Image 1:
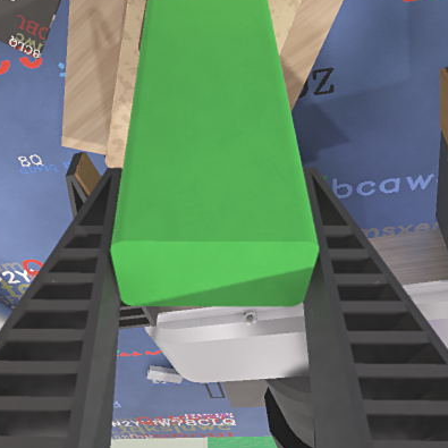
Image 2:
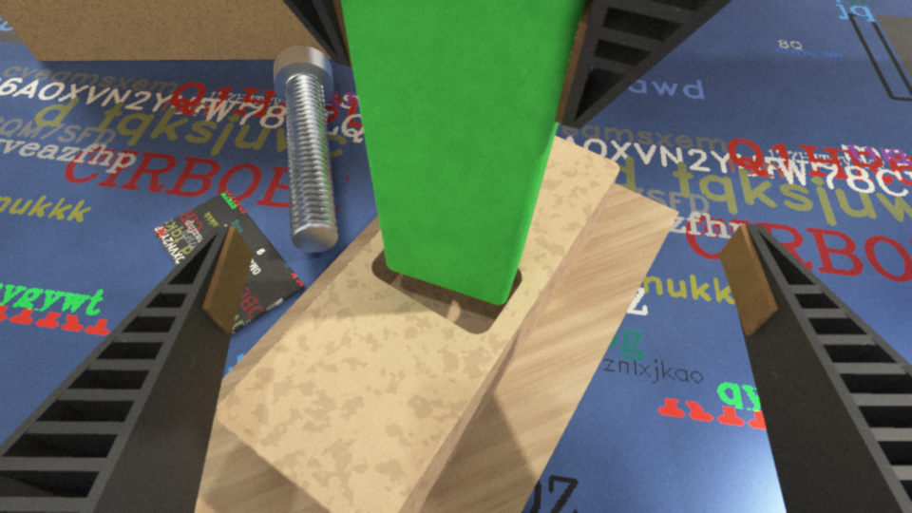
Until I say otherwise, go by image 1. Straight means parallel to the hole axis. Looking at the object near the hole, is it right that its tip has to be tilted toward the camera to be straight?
No
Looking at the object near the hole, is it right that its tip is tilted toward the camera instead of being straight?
Yes
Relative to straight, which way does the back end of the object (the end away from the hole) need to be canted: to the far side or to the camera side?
Camera side
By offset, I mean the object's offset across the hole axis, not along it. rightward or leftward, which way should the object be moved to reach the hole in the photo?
leftward
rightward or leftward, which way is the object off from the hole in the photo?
rightward
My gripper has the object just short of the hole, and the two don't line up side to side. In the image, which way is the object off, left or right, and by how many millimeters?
Right, 0.9 mm
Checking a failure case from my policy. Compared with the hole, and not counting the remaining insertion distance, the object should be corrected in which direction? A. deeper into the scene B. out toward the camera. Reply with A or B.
A
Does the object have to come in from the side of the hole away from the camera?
No
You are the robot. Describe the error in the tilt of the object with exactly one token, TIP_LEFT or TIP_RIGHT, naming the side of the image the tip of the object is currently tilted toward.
TIP_LEFT
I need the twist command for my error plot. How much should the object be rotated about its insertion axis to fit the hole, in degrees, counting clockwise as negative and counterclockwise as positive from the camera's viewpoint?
-14°
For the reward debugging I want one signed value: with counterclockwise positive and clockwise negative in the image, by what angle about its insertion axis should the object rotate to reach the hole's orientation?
-14°
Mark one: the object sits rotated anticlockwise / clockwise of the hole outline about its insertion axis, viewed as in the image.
anticlockwise
